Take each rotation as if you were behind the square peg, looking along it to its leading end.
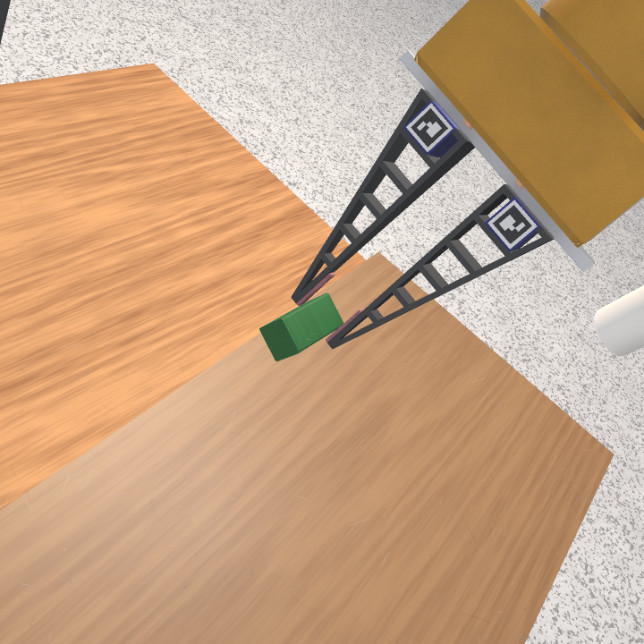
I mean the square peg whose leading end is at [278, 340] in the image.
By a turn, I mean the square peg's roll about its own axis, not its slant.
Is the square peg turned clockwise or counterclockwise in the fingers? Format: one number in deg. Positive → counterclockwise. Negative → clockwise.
+17
